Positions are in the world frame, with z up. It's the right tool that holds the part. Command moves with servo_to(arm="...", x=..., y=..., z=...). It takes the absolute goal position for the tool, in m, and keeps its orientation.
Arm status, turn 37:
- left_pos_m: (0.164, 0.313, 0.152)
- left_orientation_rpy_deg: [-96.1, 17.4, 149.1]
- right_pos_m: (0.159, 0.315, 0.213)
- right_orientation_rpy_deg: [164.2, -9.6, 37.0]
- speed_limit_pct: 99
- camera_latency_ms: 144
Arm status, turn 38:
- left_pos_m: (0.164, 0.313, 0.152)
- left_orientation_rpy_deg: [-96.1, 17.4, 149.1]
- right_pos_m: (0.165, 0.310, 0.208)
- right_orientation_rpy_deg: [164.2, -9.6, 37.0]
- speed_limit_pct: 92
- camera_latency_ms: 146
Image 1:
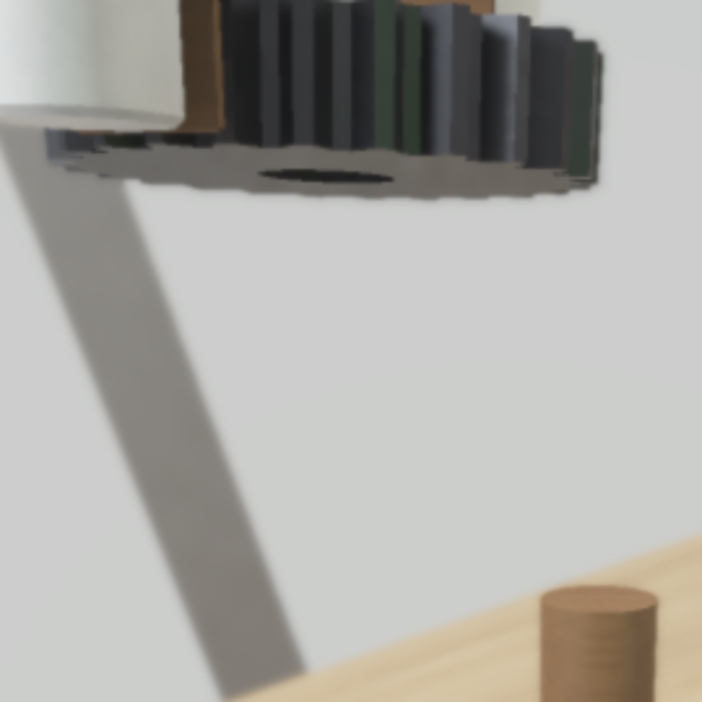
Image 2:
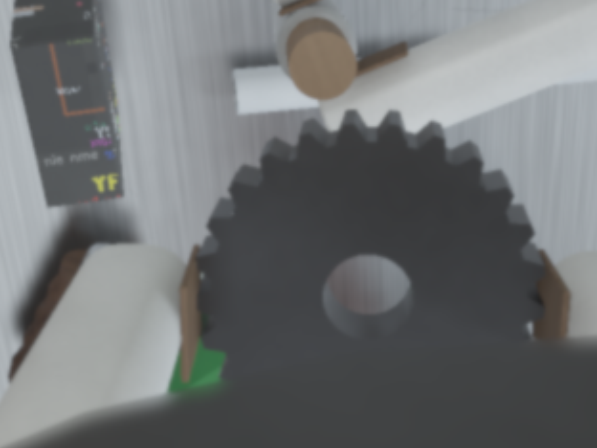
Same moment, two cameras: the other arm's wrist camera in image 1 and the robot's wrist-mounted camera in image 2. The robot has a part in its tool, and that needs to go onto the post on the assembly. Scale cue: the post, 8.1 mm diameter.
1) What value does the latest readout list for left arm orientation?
[-96.1, 17.4, 149.1]
